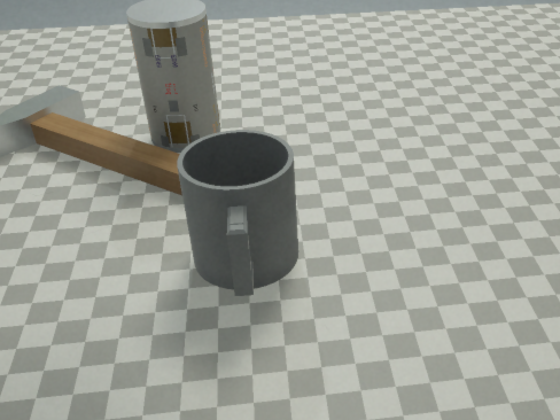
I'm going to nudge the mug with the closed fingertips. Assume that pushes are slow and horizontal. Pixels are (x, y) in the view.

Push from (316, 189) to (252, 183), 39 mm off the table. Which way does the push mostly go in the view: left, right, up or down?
left

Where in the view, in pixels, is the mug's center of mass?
(242, 221)

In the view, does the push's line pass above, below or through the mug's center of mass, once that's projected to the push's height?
Above it

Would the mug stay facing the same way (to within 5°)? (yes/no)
no
